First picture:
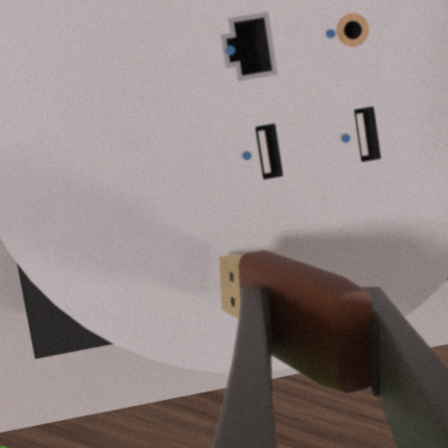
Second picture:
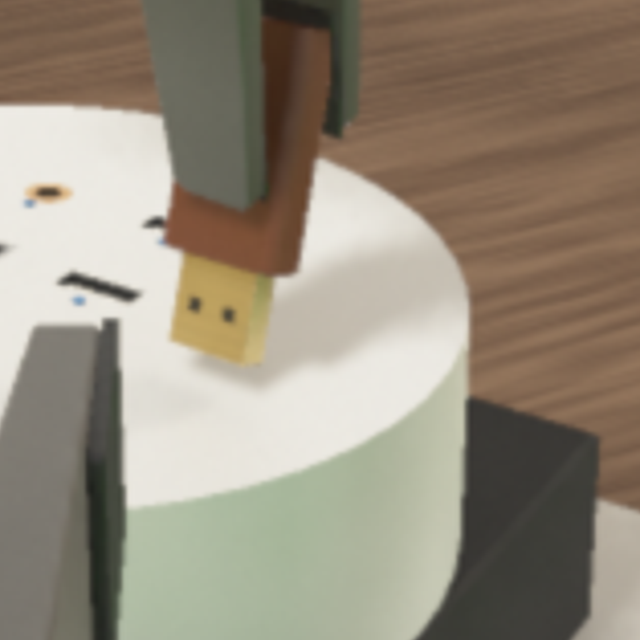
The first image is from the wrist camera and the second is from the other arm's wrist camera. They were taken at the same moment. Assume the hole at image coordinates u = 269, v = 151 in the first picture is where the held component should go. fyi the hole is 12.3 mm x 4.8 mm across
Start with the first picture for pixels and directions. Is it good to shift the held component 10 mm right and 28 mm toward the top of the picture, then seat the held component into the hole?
No. Tilt the held component's back end 18 deg left and 4 deg toward the bottom of the picture, pivoting on its tip. Roll it 7 deg counterclockwise, as seen from its back end. Then make that move, and slide it straight in.
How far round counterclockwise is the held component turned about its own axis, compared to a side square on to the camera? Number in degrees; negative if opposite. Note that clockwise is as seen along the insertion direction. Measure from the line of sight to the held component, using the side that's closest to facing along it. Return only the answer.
+30
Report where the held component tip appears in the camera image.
(229, 281)
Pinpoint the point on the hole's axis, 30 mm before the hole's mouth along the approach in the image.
(307, 169)
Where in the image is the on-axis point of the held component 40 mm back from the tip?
(342, 335)
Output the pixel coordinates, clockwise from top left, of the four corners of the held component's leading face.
(218, 256), (236, 253), (239, 307), (221, 310)
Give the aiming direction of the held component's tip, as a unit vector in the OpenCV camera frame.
[-0.38, 0.00, 0.93]
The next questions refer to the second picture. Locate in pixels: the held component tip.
(214, 353)
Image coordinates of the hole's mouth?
(99, 288)
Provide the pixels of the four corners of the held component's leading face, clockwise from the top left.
(167, 341), (187, 339), (262, 364), (243, 366)
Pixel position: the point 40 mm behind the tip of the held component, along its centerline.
(264, 45)
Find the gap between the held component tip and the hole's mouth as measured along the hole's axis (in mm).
4 mm
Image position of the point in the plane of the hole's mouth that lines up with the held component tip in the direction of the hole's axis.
(214, 381)
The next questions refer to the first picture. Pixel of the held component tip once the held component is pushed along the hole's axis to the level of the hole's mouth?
(226, 276)
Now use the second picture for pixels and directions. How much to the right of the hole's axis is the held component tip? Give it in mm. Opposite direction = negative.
+15
